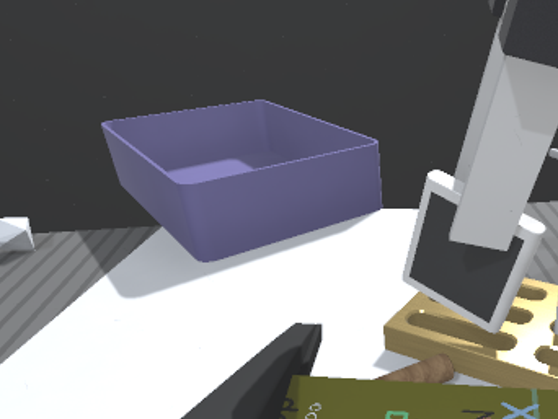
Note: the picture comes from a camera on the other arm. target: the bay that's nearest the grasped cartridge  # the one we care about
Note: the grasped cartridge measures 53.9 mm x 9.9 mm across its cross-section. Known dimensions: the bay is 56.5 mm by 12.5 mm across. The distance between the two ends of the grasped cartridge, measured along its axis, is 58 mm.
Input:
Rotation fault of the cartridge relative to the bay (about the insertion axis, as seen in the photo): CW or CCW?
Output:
CW

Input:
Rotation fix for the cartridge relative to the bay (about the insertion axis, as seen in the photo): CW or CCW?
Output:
CCW

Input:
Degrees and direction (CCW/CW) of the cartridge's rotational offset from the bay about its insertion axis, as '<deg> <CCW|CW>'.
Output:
2.3 CW

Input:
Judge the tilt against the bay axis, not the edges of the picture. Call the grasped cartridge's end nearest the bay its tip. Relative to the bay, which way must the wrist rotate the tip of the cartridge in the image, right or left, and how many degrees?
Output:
Right, 13.9 degrees

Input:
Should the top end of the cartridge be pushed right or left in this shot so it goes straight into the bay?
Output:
Left.

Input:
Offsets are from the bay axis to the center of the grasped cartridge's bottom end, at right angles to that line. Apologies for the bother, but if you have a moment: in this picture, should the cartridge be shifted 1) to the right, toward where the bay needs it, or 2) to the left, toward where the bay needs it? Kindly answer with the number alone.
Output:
1

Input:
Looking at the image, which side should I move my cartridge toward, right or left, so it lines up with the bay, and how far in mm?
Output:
Right, 4.3 mm

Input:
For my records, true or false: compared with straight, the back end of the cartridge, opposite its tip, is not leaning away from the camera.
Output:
True

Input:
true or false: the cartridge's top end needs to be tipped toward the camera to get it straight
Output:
false

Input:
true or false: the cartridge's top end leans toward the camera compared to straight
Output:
true

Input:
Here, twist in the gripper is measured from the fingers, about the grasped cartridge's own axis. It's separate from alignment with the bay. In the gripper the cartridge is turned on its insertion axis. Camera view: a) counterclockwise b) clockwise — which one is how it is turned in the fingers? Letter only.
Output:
b
